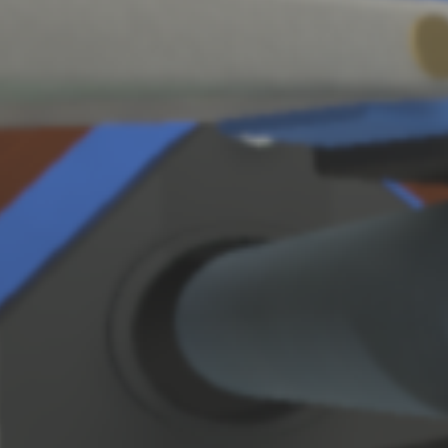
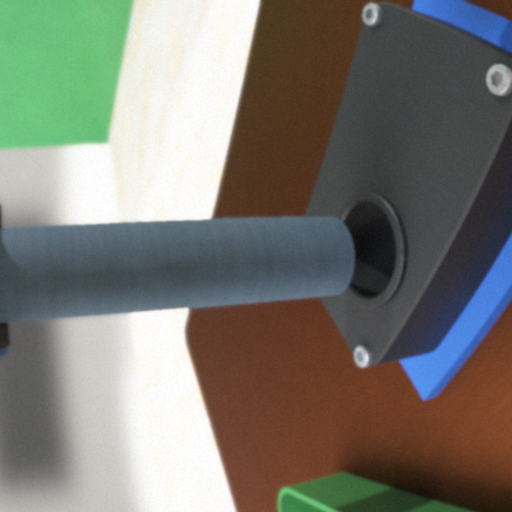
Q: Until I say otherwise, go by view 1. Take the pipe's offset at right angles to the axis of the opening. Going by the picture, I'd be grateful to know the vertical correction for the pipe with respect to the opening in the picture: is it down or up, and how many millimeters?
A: Down, 1.2 mm
